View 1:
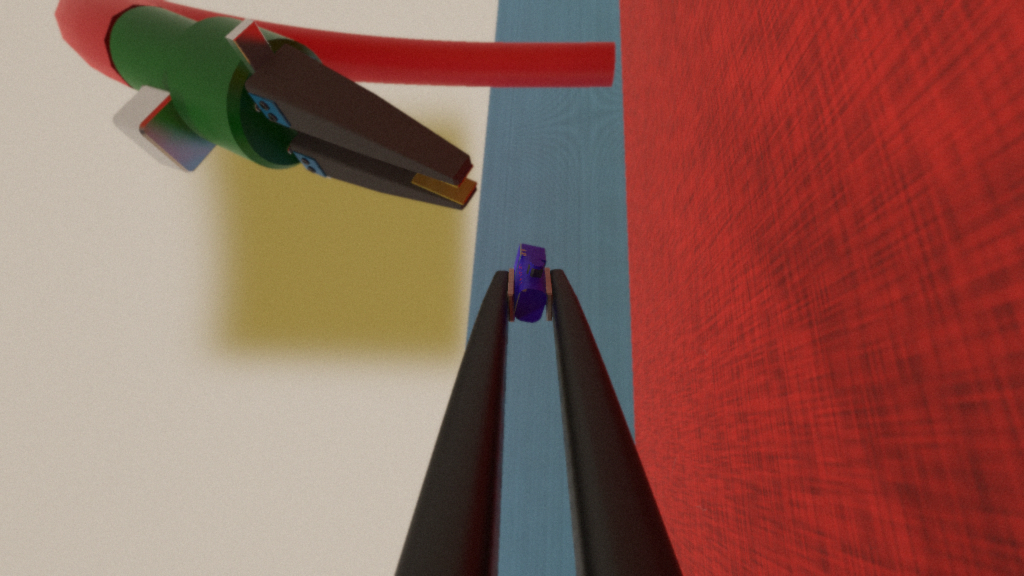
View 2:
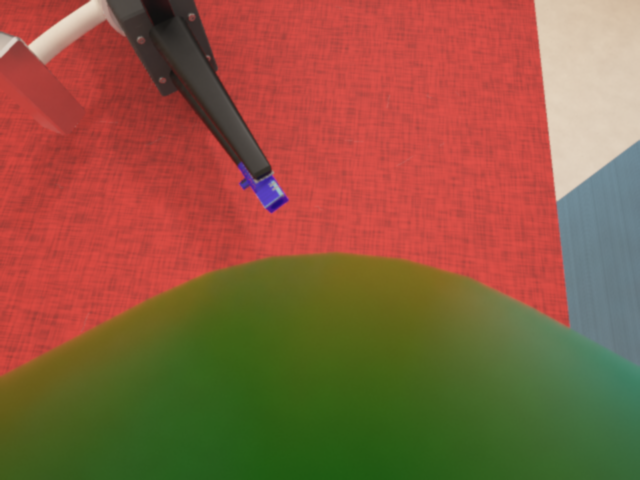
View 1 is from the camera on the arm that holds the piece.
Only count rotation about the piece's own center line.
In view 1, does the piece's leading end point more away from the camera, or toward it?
away
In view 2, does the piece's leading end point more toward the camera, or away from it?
toward
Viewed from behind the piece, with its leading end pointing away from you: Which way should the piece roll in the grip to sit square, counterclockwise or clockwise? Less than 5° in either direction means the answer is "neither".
counterclockwise
